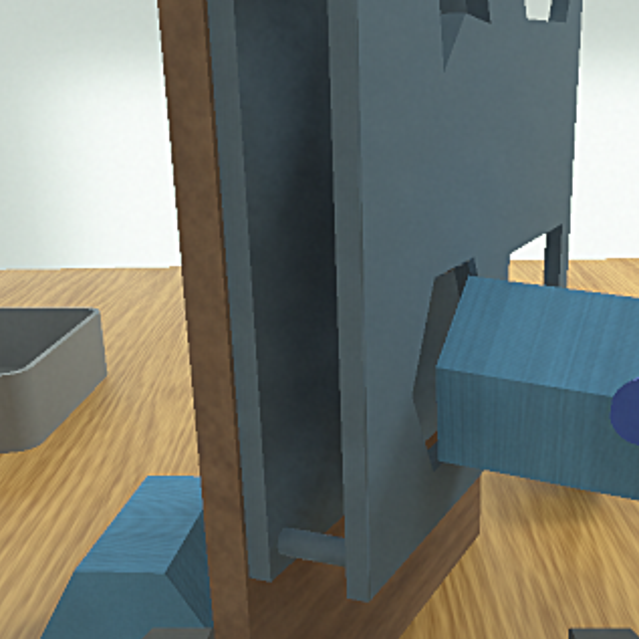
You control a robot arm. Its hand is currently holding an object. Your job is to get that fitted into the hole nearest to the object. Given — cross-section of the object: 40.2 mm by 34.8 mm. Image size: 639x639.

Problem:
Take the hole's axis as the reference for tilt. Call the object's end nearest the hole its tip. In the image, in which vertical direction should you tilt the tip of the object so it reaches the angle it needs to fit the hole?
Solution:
Down
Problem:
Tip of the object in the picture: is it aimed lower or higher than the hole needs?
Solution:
higher
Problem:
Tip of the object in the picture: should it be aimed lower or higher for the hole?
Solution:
lower
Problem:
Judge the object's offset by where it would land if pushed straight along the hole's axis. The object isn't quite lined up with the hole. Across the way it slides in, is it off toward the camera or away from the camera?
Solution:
away
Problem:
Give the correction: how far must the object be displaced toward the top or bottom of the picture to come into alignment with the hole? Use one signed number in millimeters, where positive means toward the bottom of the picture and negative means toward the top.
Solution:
-1.1 mm
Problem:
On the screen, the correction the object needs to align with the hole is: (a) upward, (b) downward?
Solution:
(a) upward
